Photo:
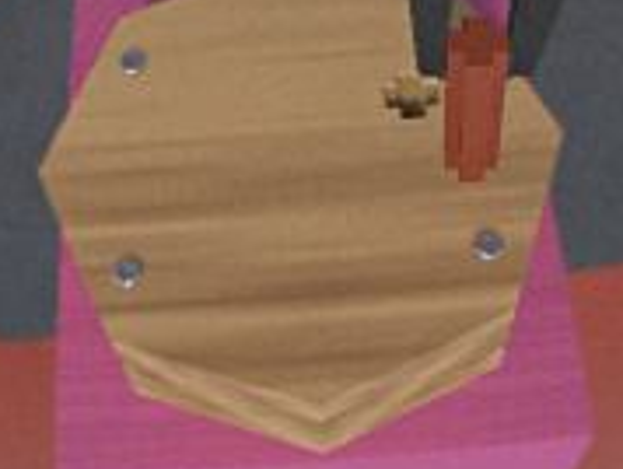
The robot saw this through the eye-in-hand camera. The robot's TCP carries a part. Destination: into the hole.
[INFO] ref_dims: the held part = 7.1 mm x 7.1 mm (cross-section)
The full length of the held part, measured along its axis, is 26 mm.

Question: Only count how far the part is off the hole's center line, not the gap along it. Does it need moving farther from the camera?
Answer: Yes.
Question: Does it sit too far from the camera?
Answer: No.
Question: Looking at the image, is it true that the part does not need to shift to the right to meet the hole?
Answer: Yes
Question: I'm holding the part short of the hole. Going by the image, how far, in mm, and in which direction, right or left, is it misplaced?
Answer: 9 mm, right
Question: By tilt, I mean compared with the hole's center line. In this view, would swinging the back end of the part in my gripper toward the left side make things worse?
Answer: Yes
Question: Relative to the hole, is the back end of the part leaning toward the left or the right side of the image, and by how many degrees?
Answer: Toward the left side, 2 degrees
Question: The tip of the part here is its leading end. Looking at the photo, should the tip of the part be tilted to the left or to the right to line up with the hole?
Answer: To the left.
